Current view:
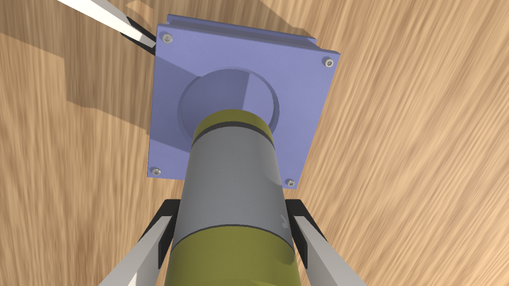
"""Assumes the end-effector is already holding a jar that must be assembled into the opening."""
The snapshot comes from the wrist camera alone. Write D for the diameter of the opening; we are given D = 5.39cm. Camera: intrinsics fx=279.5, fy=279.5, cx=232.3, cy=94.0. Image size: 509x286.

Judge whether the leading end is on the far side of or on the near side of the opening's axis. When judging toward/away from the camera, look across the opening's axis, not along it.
Far side
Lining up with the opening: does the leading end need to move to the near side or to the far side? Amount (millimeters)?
12.9 mm to the near side
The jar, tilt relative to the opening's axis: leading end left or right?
Right
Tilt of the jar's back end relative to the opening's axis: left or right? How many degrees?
5° left
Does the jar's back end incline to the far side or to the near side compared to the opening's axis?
Far side
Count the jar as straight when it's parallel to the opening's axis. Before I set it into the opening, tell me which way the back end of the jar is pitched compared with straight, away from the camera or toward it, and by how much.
Away from the camera by 6°
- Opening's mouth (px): (228, 115)
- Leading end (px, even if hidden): (232, 140)
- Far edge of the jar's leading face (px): (236, 166)
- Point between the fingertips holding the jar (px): (232, 208)
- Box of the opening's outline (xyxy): [180, 70, 275, 155]
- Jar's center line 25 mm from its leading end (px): (232, 172)
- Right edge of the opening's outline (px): (275, 108)
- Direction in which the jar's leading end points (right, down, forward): [0.00, -0.49, 0.87]
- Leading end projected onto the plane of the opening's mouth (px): (232, 134)
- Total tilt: 8°
